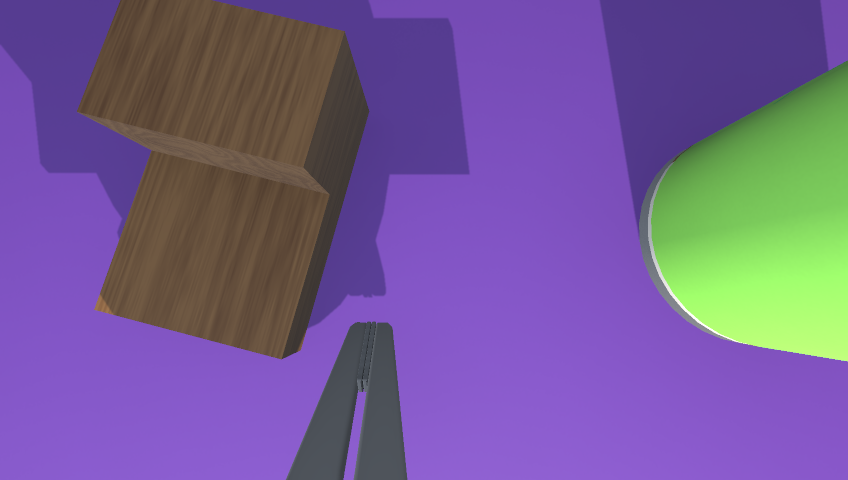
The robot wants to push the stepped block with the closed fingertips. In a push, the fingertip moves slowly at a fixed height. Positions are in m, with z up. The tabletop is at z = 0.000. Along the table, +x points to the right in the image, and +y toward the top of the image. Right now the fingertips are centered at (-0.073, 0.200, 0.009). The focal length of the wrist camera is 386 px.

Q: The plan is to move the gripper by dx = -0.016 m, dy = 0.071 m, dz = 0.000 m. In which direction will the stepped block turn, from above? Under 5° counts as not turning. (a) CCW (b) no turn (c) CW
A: a

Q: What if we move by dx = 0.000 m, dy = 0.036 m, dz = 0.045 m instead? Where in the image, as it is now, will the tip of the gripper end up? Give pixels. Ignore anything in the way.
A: (342, 149)
